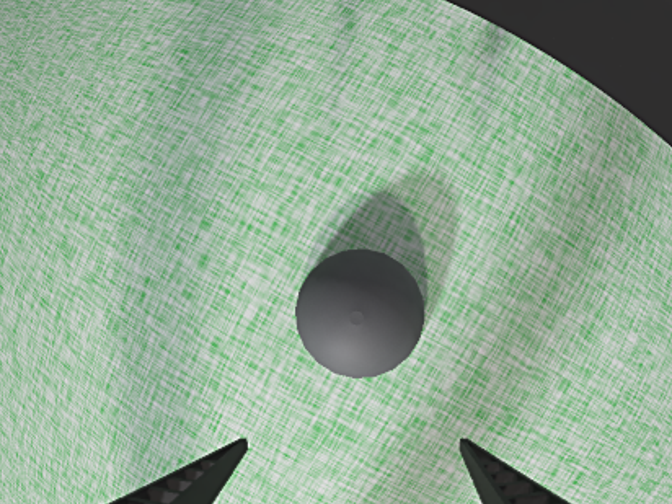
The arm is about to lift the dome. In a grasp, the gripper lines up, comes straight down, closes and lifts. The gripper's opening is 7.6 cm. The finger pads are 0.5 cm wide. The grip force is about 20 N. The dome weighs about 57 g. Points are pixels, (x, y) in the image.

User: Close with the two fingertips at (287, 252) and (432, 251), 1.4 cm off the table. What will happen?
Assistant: It slips out as the fingers close.
